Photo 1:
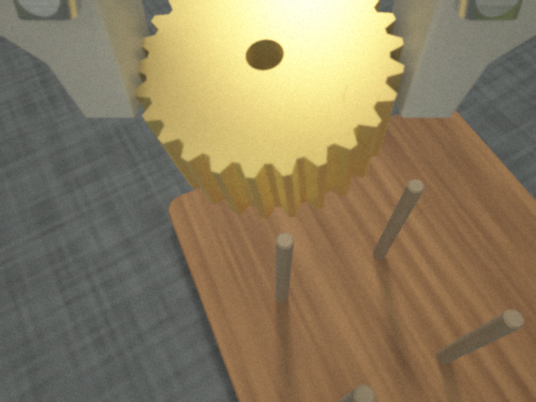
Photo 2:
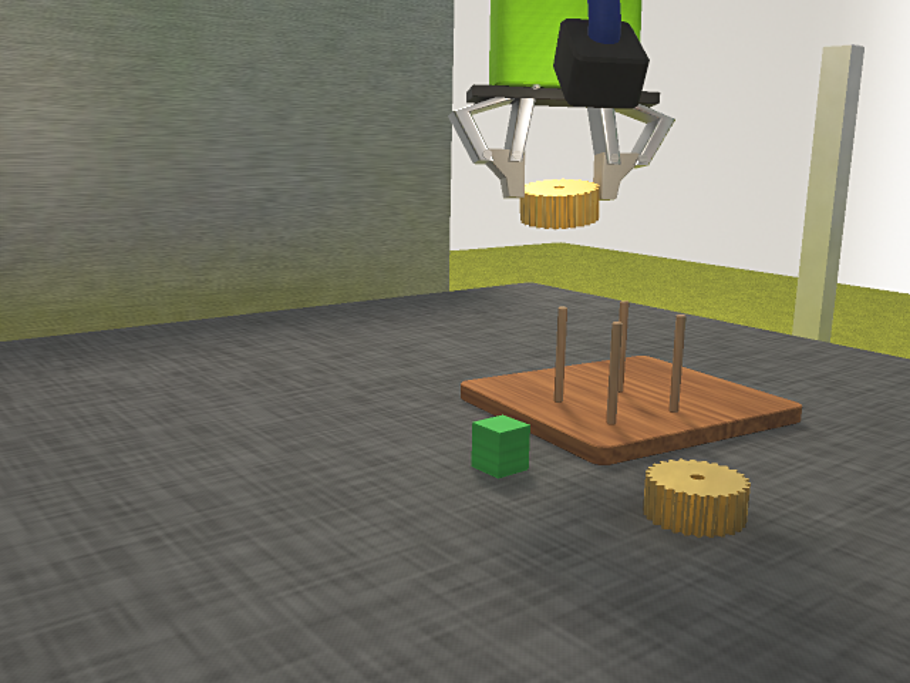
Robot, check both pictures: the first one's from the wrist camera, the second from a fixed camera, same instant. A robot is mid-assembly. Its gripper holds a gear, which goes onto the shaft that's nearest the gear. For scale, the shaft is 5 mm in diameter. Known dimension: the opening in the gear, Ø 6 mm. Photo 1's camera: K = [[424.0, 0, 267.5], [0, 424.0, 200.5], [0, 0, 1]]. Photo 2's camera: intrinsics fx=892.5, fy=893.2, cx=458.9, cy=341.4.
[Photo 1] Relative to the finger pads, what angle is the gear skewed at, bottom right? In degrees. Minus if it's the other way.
6.0
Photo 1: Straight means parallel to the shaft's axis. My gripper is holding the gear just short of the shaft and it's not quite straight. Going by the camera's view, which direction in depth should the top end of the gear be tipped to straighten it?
Away from the camera
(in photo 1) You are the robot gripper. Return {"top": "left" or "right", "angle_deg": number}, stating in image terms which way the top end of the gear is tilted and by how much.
{"top": "left", "angle_deg": 5.0}
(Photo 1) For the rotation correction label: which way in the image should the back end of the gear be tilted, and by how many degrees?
Right, 5.0°
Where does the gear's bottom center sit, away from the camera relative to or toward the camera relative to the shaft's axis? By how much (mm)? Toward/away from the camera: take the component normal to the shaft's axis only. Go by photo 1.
Away, 4.3 mm
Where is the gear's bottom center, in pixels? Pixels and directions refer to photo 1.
[274, 115]
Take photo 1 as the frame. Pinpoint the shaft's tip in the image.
[285, 240]
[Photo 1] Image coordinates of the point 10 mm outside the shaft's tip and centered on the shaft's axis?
[285, 223]
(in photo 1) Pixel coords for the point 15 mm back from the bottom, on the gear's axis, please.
[266, 62]
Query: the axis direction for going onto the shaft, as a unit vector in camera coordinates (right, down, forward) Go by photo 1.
[0.01, 0.50, 0.87]
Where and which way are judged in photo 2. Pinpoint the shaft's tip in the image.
[562, 307]
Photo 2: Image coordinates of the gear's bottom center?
[559, 219]
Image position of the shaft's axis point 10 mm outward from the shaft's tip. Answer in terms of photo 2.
[563, 288]
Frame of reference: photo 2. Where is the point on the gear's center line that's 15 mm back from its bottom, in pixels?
[559, 190]
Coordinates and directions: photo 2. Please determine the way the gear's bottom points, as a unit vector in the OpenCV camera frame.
[0.05, 0.93, 0.38]
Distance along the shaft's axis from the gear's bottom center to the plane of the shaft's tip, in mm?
46.1 mm
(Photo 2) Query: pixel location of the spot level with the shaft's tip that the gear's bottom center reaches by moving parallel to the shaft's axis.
[555, 305]
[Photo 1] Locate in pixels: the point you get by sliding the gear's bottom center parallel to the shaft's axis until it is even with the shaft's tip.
[274, 225]
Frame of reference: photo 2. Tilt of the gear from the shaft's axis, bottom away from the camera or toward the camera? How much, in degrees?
Away, 9.6°
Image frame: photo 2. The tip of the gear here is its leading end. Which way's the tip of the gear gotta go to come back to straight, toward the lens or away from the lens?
Toward
